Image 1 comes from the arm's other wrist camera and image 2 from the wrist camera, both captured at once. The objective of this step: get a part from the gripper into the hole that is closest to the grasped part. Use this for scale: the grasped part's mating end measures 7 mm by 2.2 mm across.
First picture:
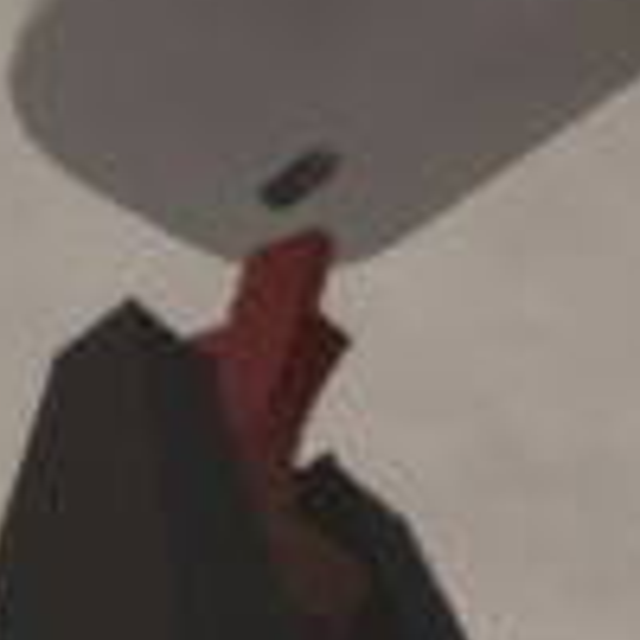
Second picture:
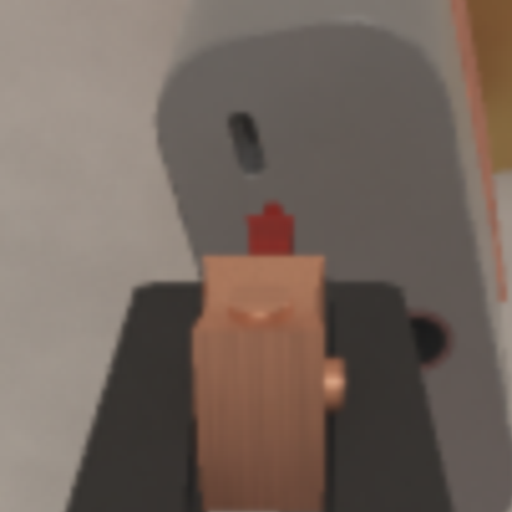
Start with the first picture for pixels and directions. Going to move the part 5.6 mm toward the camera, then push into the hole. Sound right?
Not yet. That move goes the wrong way. Tilt the part's back end 5 degrees right and 2 degrees toward the camera, pivoting on its tip. Turn it 12 degrees counterclockwise, as seen from its back end. Shift the part 5.6 mm away from the camera. Then guide it straight in.
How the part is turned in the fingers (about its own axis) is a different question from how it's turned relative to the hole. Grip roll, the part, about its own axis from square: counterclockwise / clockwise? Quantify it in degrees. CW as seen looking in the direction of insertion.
0 degrees
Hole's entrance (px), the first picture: (300, 181)
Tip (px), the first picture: (292, 247)
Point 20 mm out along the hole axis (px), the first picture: (255, 416)
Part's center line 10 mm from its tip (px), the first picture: (253, 374)
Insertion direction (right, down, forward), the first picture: [0.22, -0.78, 0.59]
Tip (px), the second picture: (273, 232)
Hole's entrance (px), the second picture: (246, 144)
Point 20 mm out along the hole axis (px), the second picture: (229, 244)
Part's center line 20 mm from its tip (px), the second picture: (266, 331)
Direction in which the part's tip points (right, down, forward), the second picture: [0.00, -0.48, 0.88]
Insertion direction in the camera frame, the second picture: [0.04, -0.56, 0.83]
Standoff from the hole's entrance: 10.4 mm
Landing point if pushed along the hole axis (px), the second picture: (280, 181)
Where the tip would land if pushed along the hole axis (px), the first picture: (314, 129)
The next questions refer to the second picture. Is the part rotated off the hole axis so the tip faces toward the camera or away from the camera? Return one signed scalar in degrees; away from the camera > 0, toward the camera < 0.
5
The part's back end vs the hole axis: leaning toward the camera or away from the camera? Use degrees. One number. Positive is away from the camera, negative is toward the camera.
-5
